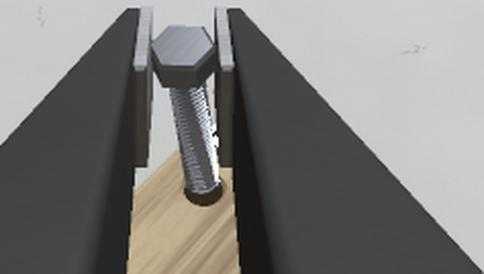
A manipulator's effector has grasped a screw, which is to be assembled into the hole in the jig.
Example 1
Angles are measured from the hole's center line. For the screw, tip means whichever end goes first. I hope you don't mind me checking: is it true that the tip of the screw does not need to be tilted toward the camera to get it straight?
No

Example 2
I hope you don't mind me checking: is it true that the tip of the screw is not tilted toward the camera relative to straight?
Yes

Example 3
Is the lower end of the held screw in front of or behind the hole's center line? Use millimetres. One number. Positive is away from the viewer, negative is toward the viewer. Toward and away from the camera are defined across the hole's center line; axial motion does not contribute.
0.1

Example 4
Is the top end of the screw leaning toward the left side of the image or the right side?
Left side

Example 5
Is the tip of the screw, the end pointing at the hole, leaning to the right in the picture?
Yes

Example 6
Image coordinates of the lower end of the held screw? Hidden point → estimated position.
x=202, y=181

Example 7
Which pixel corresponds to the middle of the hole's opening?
x=203, y=188

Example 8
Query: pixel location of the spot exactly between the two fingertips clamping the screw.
x=183, y=50

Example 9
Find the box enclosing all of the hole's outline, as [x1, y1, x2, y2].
[183, 173, 223, 203]

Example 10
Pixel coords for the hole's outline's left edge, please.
x=183, y=187

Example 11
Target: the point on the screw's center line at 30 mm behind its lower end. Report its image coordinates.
x=183, y=61

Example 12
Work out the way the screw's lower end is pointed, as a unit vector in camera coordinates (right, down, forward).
[0.10, 0.75, 0.66]

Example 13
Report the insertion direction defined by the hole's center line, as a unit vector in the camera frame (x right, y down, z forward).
[0.00, 0.80, 0.60]

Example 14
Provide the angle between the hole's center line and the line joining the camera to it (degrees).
40.7°

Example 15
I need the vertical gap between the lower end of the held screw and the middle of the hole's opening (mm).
1.7 mm

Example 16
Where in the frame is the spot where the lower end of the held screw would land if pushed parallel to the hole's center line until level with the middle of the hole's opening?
x=201, y=187

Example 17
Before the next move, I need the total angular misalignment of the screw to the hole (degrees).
7.4°

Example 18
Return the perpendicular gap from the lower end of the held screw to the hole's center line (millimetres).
0.3 mm
